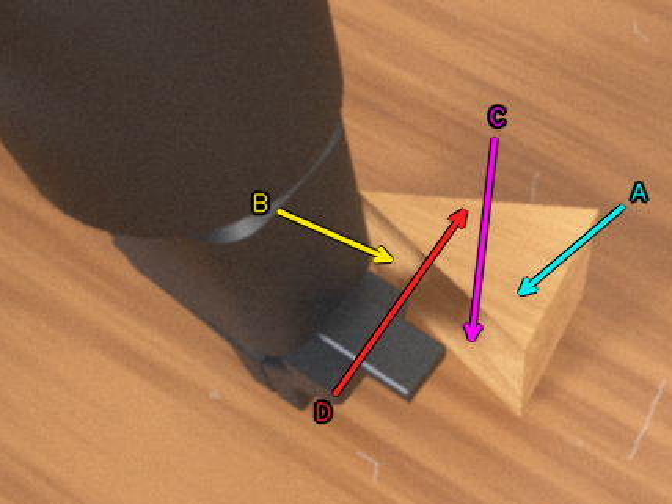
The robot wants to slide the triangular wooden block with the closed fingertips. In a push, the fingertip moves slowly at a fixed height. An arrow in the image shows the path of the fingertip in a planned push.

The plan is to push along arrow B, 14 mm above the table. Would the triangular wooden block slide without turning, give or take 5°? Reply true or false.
true
